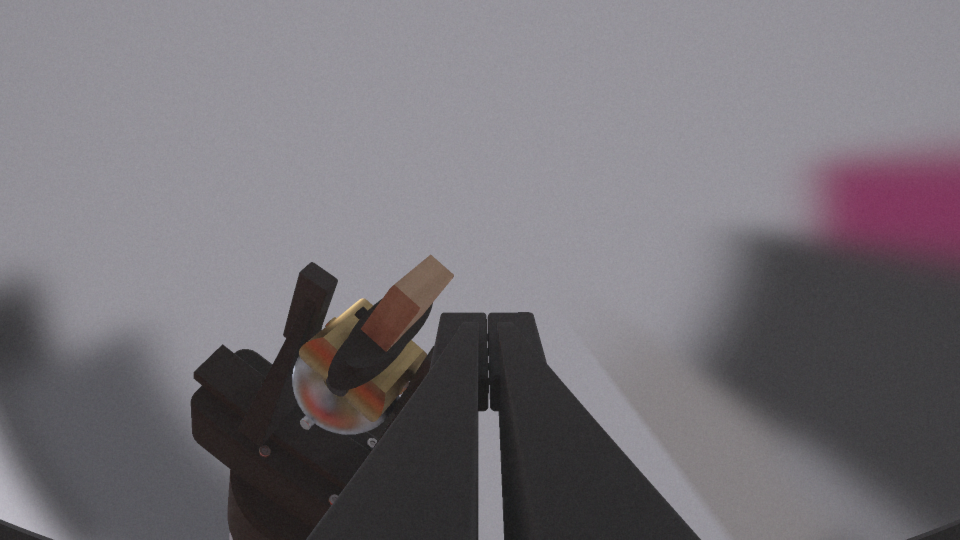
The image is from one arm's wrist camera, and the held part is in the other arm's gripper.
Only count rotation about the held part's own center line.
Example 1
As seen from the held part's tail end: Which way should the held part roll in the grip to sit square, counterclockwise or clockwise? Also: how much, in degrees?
4° clockwise

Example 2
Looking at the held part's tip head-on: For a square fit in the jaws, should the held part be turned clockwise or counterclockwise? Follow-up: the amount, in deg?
4° counterclockwise

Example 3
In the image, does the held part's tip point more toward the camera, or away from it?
Toward

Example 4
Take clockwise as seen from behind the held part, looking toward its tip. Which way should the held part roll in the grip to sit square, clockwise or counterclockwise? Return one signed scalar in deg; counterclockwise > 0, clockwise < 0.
-4

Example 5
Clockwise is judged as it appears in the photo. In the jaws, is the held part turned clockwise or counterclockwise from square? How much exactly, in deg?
4° clockwise
